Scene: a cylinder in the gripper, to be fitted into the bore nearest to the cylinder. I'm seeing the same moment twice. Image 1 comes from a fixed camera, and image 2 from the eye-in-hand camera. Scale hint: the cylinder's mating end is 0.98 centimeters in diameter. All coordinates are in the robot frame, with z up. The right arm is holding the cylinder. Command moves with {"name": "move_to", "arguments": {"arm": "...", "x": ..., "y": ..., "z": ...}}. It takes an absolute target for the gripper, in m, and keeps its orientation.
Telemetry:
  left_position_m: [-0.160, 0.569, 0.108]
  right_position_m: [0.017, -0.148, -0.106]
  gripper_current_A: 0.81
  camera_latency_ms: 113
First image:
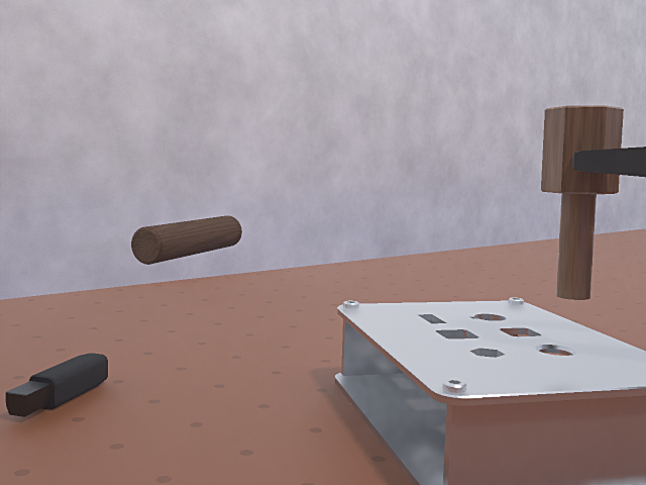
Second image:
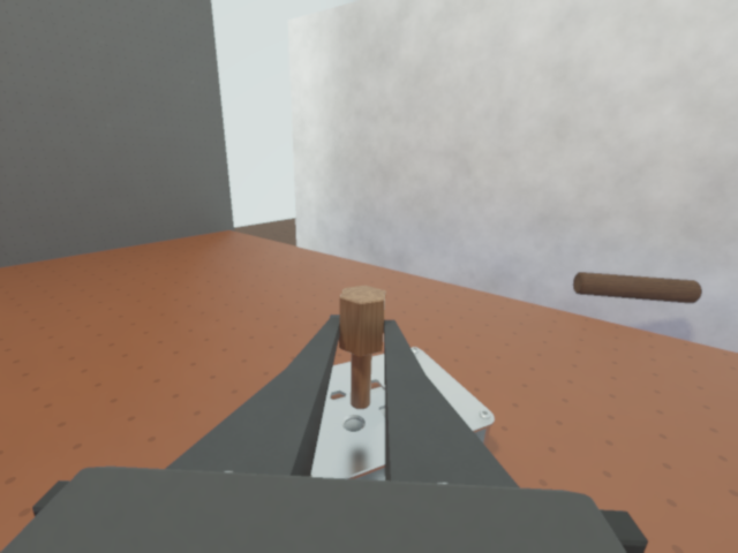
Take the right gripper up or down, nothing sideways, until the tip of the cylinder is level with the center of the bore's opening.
{"name": "move_to", "arguments": {"arm": "right", "x": 0.017, "y": -0.148, "z": -0.122}}
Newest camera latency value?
113 ms
